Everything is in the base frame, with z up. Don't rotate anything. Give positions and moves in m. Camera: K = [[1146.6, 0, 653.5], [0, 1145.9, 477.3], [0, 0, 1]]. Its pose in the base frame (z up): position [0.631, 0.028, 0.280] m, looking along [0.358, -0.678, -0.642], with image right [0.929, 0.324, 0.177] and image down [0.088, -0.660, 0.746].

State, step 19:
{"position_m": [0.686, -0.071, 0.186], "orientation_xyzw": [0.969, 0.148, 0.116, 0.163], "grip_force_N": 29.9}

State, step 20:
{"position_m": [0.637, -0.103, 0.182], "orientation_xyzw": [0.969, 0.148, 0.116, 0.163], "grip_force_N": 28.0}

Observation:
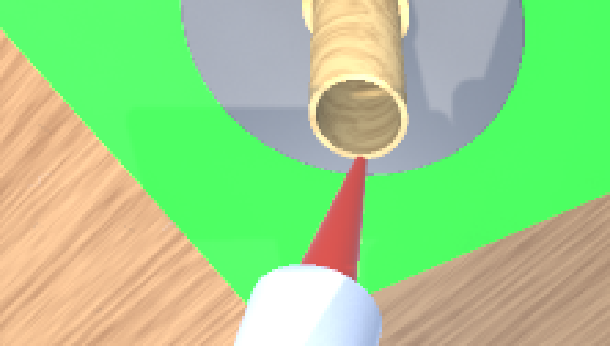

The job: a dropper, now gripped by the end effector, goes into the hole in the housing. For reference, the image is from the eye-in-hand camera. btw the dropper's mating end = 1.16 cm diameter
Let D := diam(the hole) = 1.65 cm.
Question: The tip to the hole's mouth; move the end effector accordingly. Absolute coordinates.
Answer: [0.637, -0.105, 0.164]

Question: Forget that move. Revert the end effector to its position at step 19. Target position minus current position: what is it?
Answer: [0.049, 0.032, 0.004]
